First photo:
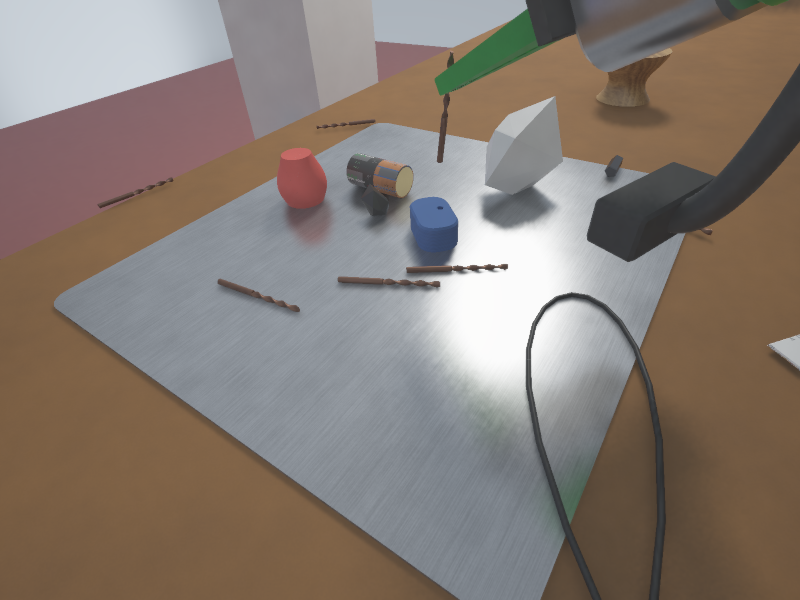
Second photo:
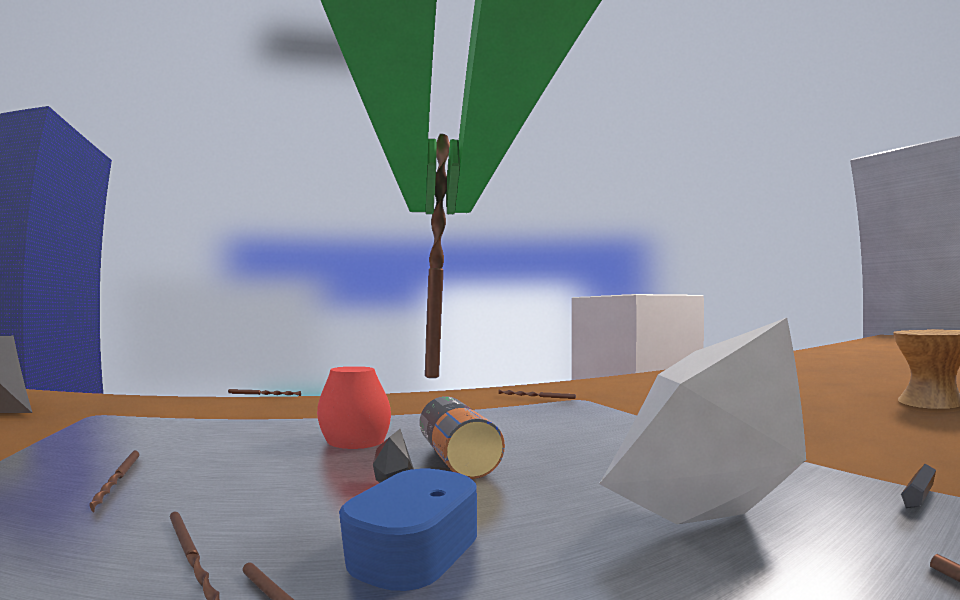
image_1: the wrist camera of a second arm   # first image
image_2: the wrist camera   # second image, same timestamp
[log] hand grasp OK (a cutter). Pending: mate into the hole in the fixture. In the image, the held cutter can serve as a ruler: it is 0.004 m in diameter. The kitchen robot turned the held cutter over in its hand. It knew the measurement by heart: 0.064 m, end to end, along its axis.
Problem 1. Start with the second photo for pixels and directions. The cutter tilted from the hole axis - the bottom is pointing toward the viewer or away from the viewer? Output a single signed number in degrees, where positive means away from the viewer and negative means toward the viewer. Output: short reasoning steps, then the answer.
Bottom at (431, 377)
50 mm back along its center line: (440, 188)
If it were straight, that would be at (431, 191)
The difference has a component of 4.9 px toward the viewer
At about 0.97 px/mm, that's 4.9 / 0.97 = 5.1 mm
Its rear end leans asin(5.1 / 50) = 6° that way, so its bottom points away from the viewer
Final answer: 6
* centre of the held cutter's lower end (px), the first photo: (439, 161)
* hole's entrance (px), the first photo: (440, 207)
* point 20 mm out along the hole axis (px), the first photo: (440, 181)
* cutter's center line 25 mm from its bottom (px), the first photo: (443, 123)
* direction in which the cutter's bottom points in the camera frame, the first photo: [-0.05, 0.72, 0.69]
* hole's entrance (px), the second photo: (436, 493)
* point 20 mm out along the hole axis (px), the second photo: (435, 425)
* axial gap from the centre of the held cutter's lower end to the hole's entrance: 33.5 mm
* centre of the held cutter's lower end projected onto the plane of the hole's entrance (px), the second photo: (434, 493)
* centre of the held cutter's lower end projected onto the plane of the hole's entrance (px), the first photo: (439, 208)
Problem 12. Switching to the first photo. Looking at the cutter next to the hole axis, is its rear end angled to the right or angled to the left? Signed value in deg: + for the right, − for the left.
6
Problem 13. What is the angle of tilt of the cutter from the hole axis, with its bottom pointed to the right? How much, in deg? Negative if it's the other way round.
-6
